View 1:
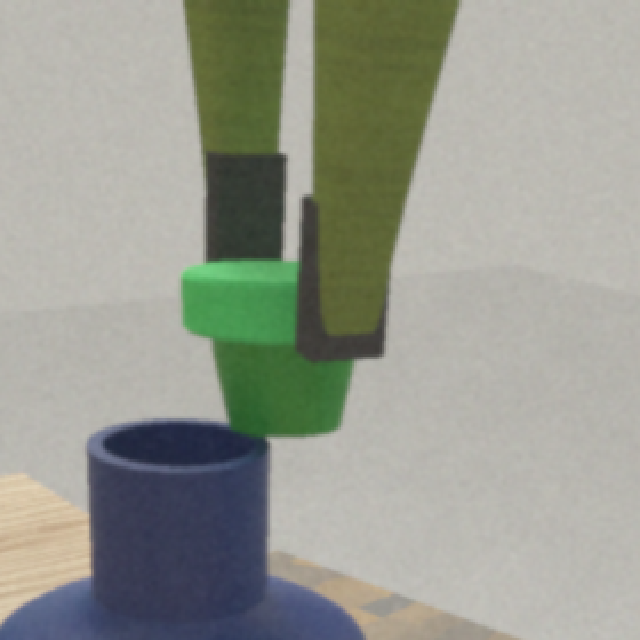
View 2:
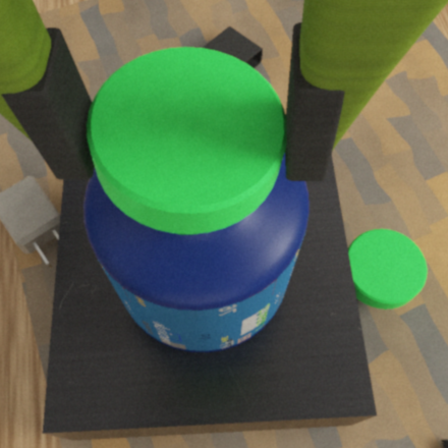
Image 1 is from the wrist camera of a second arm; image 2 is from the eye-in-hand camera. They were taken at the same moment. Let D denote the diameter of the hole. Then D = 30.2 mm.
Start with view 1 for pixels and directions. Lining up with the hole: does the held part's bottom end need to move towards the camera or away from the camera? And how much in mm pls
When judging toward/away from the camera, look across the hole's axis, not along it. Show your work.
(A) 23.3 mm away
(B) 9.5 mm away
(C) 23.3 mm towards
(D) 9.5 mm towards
View 1: lower end at x=284, y=425, hole at x=179, y=443
View 2: lower end at x=187, y=193, hole at x=188, y=122
Let g be the gap along the axis, d the offset away from view 1's camera, and s the offset to the right in view 1
s ≈ 21.2 mm
In view 1 it looks 3.9 mm out along the axis: 0.96 g + 0.29 d - 0.01 s = 3.9
In view 2 it looks -2.1 mm across the axis (right is positive): 0.87 d - 0.49 s = -2.1
Solving: g = 1.4 mm, d = 9.5 mm
Answer: D
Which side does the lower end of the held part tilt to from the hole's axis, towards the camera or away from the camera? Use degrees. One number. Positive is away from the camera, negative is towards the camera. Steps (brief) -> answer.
If it were straight, the held part would be seen about 74° from end-on
It's seen about 78° from end-on
Its tail end leans 78 - 74 = 4° away from the camera, so its lower end points towards the camera
Answer: -4
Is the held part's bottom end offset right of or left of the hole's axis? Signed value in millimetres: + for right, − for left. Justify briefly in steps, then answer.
Lower end at x=284, y=425, hole at x=179, y=443
Gap along the axis ≈ 1.4 mm
Pushed straight in, it lands at x=284, y=431
Its miss has a component of 105.4 px right
Scale that way ≈ 4.96 px/mm
Offset = 105.4 / 4.96 = 21.2 mm
Answer: 21.2
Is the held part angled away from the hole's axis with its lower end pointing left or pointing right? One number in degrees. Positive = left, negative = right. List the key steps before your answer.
Lower end at x=284, y=425
30 mm back along its center line: x=284, y=276
If it were straight, that would be at x=288, y=277
The difference has a component of 3.0 px left
At about 5.07 px/mm, that's 3.0 / 5.07 = 0.6 mm
Its tail end leans asin(0.6 / 30) = 1° that way, so its lower end points right
Answer: -1
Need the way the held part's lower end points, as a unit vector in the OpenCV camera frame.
[-0.02, 0.94, 0.35]
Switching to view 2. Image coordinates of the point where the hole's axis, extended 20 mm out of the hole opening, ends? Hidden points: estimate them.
x=183, y=72
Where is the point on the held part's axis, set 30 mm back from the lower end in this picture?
x=188, y=123
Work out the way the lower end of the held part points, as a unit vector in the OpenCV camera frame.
[-0.05, 0.42, 0.91]
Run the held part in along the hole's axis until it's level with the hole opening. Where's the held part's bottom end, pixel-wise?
x=187, y=196
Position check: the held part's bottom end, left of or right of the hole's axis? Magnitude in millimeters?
left, 2.4 mm
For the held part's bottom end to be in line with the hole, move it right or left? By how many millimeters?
right, 2.4 mm
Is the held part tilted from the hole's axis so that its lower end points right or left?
left
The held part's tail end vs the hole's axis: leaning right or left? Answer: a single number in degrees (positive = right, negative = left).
4
